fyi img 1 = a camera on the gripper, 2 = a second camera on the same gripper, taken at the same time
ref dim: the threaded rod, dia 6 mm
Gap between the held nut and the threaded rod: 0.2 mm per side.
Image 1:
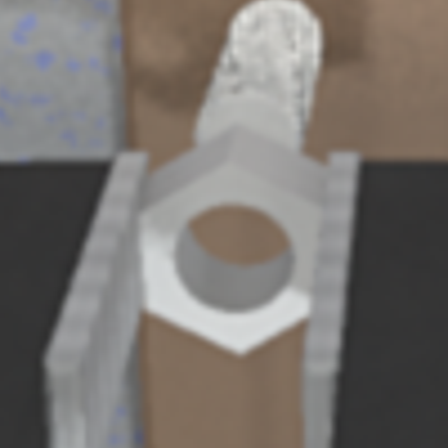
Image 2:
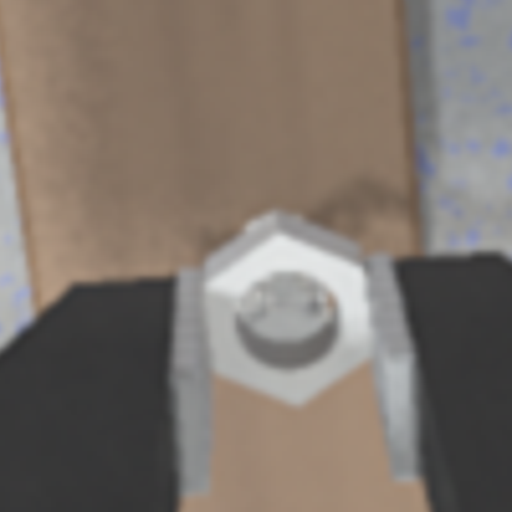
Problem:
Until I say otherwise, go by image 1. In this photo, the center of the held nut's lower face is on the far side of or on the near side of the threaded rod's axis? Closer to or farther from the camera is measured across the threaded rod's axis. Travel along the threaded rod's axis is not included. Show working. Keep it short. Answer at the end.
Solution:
Image 1: leading end at (244, 213), threaded rod at (247, 142)
Image 2: leading end at (286, 293), threaded rod at (286, 348)
Let g be the gap along the axis, d the offset away from image 1's camera, and s the offset to the right in image 1
s ≈ 0.8 mm
In image 1 it looks 3.8 mm out along the axis: 0.39 g + 0.92 d - 0.01 s = 3.8
In image 2 it looks -3.5 mm out along the axis: 0.4 g - 0.88 d - 0.24 s = -3.5
Solving: g = 0.4 mm, d = 4.0 mm
So: Far side
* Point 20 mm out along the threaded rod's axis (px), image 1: (200, 313)
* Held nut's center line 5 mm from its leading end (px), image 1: (234, 258)
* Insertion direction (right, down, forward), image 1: [0.00, -0.19, 0.98]
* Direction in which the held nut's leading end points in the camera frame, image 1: [0.00, -0.25, 0.97]
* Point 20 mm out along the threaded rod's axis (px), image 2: (297, 495)
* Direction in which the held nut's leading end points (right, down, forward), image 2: [0.05, -0.33, 0.94]
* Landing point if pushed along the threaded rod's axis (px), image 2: (285, 290)
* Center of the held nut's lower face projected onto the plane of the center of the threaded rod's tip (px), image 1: (245, 210)
